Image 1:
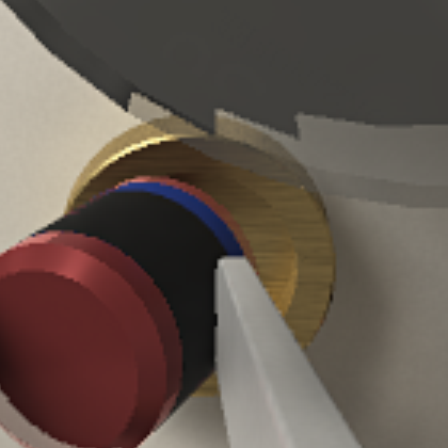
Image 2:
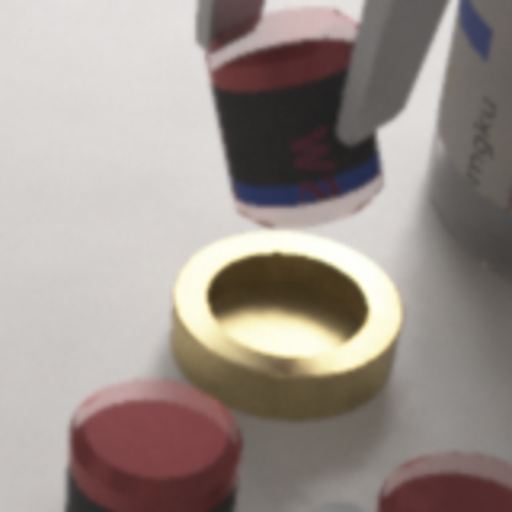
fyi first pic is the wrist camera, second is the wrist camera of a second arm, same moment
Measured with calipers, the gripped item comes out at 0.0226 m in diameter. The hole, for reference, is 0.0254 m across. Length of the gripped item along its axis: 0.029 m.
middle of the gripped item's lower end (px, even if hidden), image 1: (171, 269)

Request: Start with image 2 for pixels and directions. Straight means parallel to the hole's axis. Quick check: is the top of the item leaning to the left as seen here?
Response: Yes.

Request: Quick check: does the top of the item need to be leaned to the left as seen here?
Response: No.

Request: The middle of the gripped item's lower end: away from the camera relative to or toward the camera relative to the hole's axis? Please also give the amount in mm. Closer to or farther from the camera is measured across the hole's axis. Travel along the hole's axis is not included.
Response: away, 6.1 mm
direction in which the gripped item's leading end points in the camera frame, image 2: [0.26, 0.90, 0.34]
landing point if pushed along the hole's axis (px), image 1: (175, 224)
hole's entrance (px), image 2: (287, 300)

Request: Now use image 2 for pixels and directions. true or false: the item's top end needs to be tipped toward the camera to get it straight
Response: true

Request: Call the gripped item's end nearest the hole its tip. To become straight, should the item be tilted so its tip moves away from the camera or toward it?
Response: It should be tilted so its tip moves away from the camera.
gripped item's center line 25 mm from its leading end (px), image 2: (282, 50)
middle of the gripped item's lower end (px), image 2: (310, 204)
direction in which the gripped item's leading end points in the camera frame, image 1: [0.48, -0.20, 0.86]
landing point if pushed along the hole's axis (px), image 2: (300, 278)
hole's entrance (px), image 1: (193, 269)
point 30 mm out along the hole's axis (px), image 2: (308, 143)
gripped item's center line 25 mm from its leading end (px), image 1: (67, 349)
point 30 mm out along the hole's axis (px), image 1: (187, 380)
